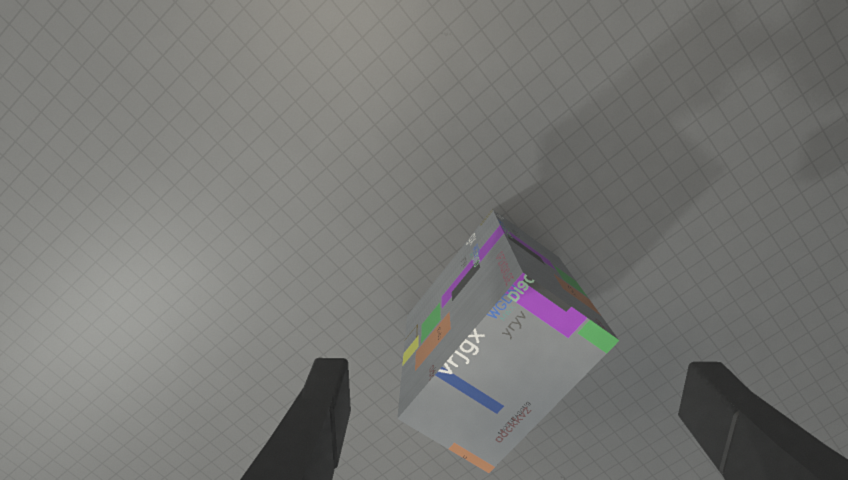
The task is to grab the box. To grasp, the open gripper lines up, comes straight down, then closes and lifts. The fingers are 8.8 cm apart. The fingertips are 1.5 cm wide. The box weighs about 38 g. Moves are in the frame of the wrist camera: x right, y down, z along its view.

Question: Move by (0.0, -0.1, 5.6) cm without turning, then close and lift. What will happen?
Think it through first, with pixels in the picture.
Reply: Open fingertips: (372, 337) and (601, 339)
Their height above the table: 3.0 cm
Way in: clear.
The fingers overlap it by 3.8 cm from their tips.
Width at the pads: 5.4 cm
Once gripped, the pads press on it about 5° from head-on.
Weight: about 38 g
Center of mass: (490, 325), 1.0 cm horizontally from the middle of where it's gripped
The pads can hold that.
Answer: It's held firmly, and lifts cleanly.

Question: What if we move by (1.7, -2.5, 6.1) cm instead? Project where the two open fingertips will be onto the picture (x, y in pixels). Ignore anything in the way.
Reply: (416, 274) and (640, 276)

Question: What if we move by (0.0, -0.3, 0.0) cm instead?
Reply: (349, 372) and (682, 376)

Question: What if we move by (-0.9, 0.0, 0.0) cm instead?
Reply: (316, 385) and (648, 389)

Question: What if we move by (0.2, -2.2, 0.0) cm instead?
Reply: (358, 301) and (690, 304)
